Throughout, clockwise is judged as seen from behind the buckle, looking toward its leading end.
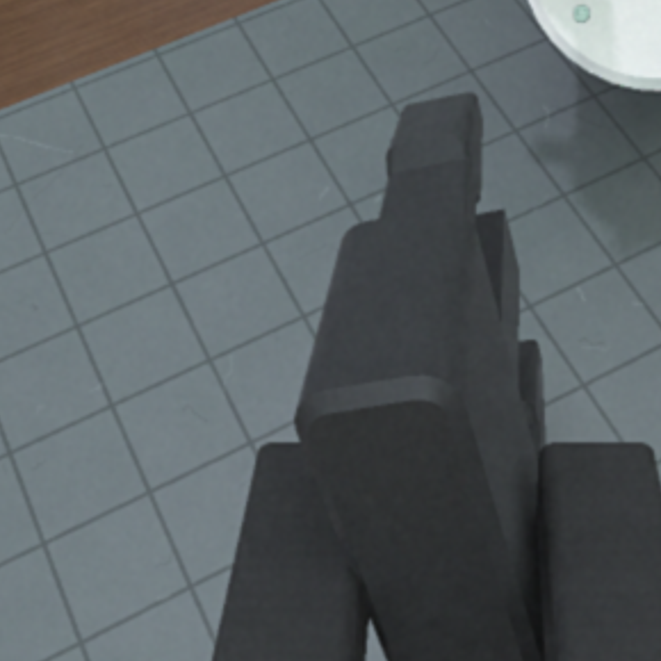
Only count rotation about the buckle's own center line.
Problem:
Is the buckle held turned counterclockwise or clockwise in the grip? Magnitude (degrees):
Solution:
14 degrees counterclockwise
